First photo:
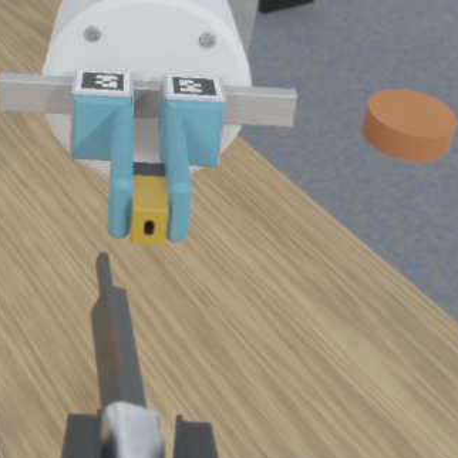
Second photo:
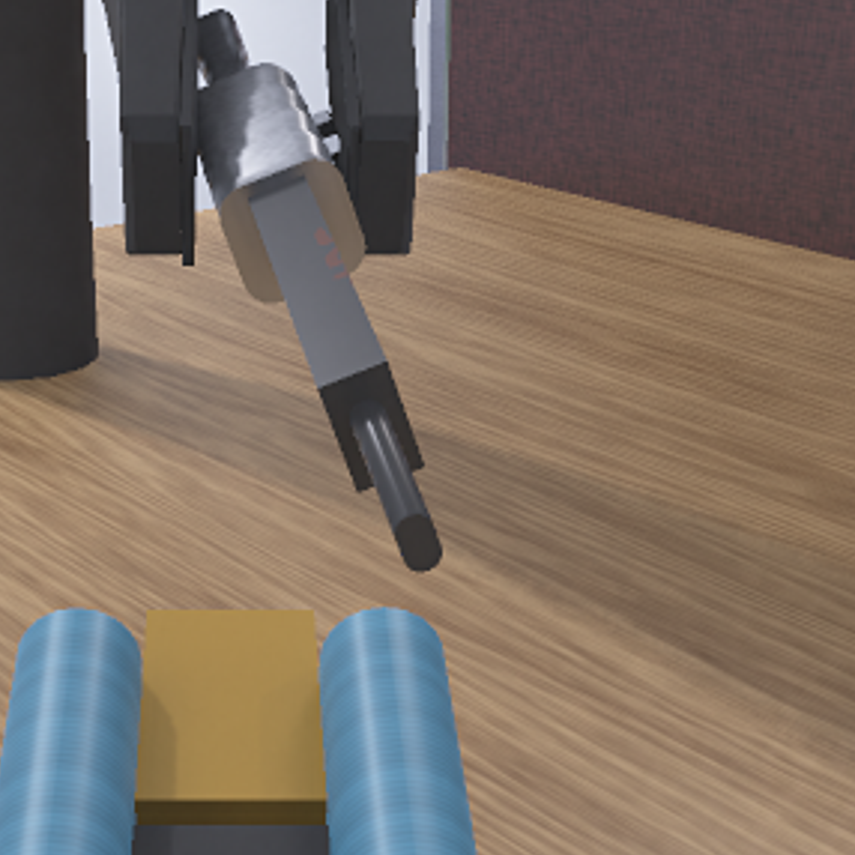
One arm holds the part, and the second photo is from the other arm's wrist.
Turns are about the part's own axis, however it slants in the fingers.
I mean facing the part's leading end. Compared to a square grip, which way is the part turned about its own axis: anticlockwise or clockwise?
Anticlockwise
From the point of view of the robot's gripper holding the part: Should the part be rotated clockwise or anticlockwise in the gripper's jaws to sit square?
Anticlockwise
